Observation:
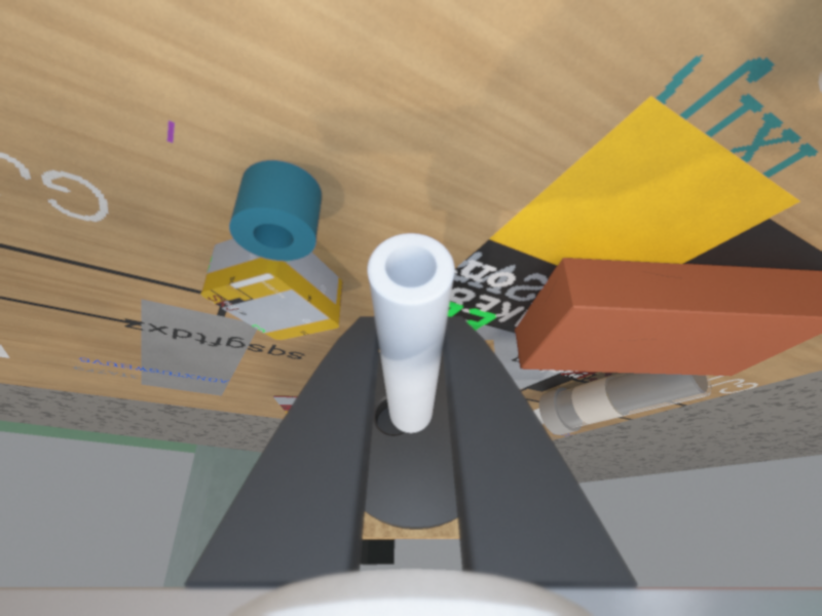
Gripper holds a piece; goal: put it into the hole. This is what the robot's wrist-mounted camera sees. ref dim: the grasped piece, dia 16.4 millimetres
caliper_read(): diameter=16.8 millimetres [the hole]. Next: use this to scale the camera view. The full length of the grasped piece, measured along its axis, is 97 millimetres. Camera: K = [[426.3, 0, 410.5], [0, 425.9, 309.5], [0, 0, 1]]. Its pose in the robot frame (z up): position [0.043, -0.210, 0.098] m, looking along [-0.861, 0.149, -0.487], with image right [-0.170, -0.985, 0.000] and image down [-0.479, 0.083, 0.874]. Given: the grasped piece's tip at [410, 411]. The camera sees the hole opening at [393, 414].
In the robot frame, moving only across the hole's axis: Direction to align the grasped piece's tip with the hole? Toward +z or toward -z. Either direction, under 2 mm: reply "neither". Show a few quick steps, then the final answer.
Move to the right ≈ -7.7 mm, along [-0.17, -0.99, 0.00]
Move toward the bottom of the picture ≈ -5.3 mm, along [0.00, 0.00, 1.00]
z: -7.7 × 0.0 + -5.3 × 1.0 = -5.3 mm
So: -z

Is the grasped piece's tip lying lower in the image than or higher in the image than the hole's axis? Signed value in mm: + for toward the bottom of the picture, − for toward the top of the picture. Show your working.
Leading end at [410, 411], hole at [393, 414]
Gap along the axis ≈ 24.4 mm
Pushed straight in, it lands at [411, 426]
Its miss has a component of 12.0 px toward the bottom of the picture
Scale that way ≈ 2.27 px/mm
Offset = 12.0 / 2.27 = 5.3 mm
So: +5.3

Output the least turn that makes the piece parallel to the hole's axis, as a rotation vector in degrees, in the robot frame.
[0, 0, 0]

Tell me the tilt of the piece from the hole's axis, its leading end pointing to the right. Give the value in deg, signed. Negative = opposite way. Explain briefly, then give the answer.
Leading end at [410, 411]
50 mm back along its center line: [410, 361]
If it were straight, that would be at [410, 362]
The difference has a component of 0.7 px to the right
At about 3.5 px/mm, that's 0.7 / 3.5 = 0.2 mm
Its rear end leans asin(0.2 / 50) = 0° that way
So: 0

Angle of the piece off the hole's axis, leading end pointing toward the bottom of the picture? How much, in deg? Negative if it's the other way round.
0

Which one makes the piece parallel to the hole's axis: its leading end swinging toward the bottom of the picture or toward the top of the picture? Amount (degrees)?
0°

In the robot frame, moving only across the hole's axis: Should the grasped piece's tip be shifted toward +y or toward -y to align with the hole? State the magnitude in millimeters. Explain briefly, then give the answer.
Move to the right ≈ -7.7 mm, along [-0.17, -0.99, 0.00]
Move toward the bottom of the picture ≈ -5.3 mm, along [0.00, 0.00, 1.00]
y: -7.7 × -0.99 + -5.3 × 0.0 = 7.6 mm
So: 7.6 mm +y

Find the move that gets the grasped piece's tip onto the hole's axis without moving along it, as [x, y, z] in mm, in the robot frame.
[1.3, 7.6, -5.3]

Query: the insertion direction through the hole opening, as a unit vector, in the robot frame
[-0.99, 0.17, 0.00]
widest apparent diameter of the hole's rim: 38 px
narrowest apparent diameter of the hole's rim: 37 px
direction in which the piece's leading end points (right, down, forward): [0.00, 0.49, 0.87]
